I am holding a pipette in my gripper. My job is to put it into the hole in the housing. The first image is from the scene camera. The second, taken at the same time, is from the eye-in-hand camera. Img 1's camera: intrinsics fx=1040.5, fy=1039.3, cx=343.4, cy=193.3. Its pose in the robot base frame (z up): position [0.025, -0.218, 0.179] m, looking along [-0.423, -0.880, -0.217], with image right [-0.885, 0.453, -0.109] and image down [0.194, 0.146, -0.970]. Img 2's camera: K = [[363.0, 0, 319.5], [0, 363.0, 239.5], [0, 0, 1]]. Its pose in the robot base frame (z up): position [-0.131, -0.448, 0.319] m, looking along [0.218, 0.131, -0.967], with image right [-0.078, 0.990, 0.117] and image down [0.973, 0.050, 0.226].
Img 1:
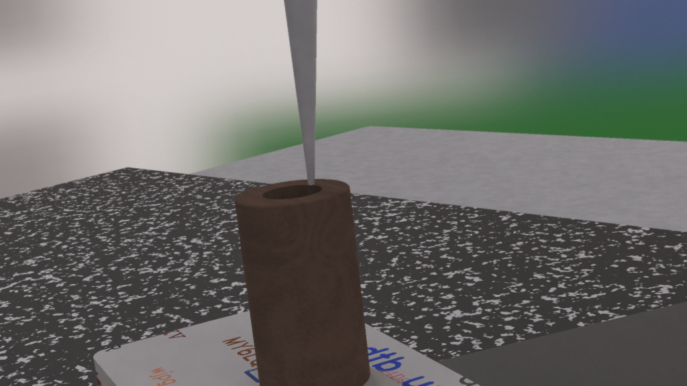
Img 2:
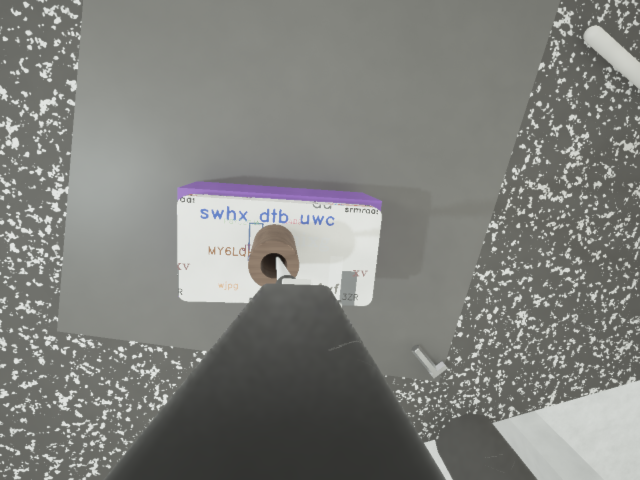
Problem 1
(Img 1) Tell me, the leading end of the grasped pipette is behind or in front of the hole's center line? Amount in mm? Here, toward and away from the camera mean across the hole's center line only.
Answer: 0 mm
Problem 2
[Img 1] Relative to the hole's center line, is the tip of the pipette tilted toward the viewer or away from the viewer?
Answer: Away
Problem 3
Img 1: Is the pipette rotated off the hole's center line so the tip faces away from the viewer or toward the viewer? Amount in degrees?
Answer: Away, 3°
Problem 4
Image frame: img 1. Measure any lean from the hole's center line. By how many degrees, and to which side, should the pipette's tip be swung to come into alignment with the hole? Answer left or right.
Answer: 3 degrees, right
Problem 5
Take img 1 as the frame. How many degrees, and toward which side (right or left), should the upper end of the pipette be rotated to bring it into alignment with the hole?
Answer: 3° to the left
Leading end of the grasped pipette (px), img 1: [311, 184]
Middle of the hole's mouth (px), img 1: [292, 191]
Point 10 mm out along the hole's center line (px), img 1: [287, 151]
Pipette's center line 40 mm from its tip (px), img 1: [301, 18]
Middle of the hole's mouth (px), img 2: [273, 265]
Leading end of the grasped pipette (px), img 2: [277, 258]
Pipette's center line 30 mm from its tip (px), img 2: [283, 274]
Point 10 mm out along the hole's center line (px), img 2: [273, 271]
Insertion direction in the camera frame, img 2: [-0.12, -0.23, 0.97]
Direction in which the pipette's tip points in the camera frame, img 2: [-0.20, -0.20, 0.96]
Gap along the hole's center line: 1 mm
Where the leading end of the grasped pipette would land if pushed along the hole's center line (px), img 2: [277, 257]
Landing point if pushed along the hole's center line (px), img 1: [312, 189]
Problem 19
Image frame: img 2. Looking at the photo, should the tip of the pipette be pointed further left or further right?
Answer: It should be pointed further right.
